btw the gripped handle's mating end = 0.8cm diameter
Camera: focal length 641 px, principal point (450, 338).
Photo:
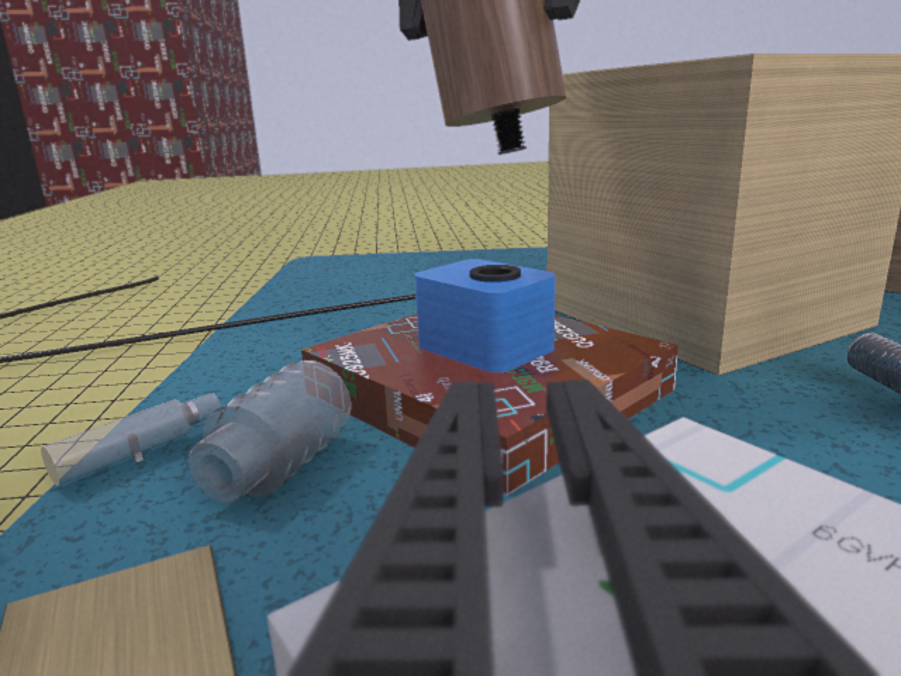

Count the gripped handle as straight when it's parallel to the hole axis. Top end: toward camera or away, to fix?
toward
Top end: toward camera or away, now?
away
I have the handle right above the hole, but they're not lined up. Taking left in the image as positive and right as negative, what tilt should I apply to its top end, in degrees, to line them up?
-10°
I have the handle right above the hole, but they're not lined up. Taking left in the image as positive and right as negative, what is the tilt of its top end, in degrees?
10°
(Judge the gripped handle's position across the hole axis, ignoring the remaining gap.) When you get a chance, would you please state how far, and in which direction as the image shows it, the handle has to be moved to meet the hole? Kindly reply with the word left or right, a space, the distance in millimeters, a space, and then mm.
left 5.0 mm
